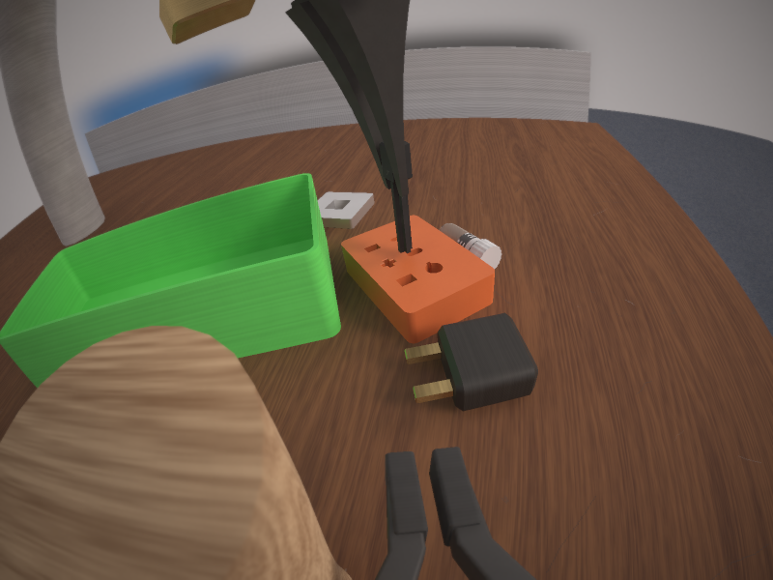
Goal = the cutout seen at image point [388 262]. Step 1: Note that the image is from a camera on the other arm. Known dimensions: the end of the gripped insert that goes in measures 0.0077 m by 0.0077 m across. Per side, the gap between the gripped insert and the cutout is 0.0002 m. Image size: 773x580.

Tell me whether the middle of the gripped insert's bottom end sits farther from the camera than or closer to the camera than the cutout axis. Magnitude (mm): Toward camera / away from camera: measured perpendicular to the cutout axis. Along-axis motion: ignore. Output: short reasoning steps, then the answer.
Leading end at (405, 249), cutout at (388, 262)
Gap along the axis ≈ 3.7 mm
Pushed straight in, it lands at (406, 255)
Its miss has a component of 5.3 px farther from the camera
Scale that way ≈ 0.99 px/mm
Offset = 5.3 / 0.99 = 5.4 mm
=> farther, 5.4 mm
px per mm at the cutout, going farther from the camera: 1.0
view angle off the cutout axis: 56°
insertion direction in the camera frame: [0.12, 0.77, 0.62]
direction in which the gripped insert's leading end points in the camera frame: [0.11, 0.77, 0.63]
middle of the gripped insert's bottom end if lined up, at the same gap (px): (387, 257)
